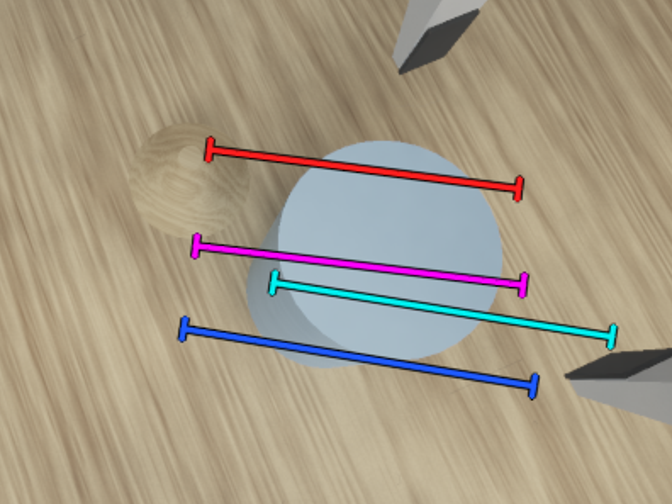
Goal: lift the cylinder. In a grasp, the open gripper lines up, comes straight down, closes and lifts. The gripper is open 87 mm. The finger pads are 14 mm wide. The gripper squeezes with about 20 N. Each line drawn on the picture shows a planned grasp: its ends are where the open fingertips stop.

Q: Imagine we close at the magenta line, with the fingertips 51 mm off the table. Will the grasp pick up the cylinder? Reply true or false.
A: true
